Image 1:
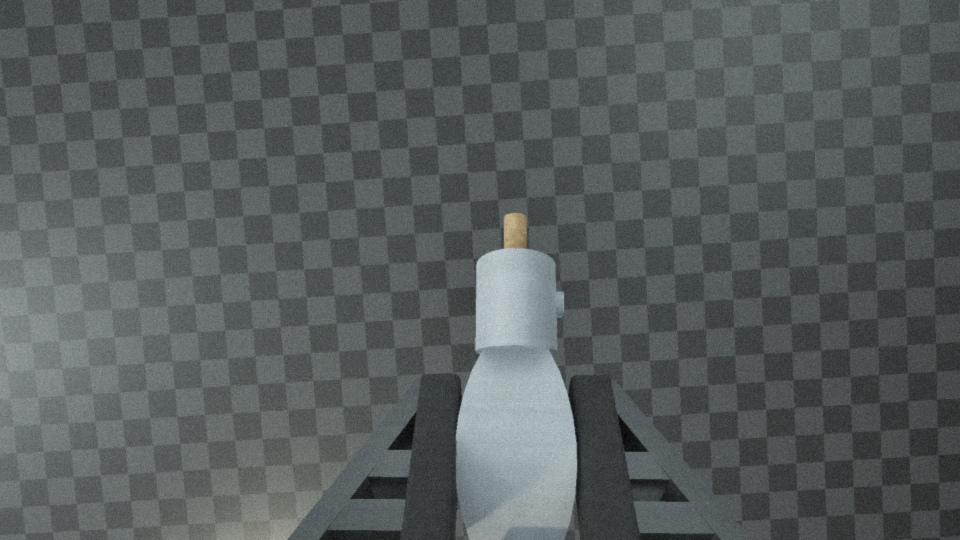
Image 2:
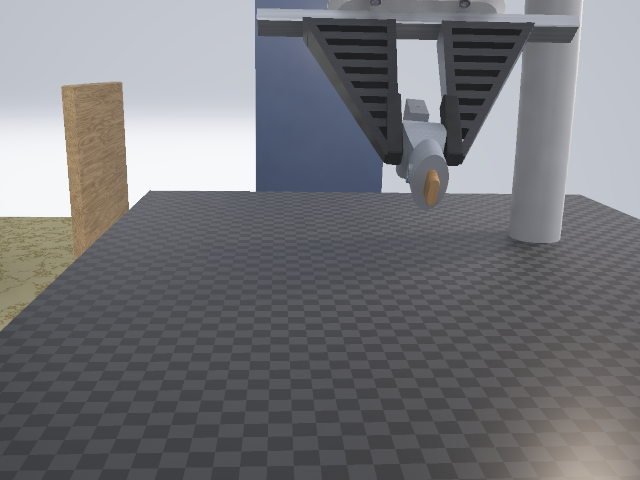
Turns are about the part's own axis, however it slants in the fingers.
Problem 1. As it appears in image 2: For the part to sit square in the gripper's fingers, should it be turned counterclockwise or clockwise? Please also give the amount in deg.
Counterclockwise, 3.8 degrees
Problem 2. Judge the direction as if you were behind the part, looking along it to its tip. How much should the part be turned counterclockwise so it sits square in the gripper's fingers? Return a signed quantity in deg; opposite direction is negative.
-3.8
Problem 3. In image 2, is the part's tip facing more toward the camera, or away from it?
Toward
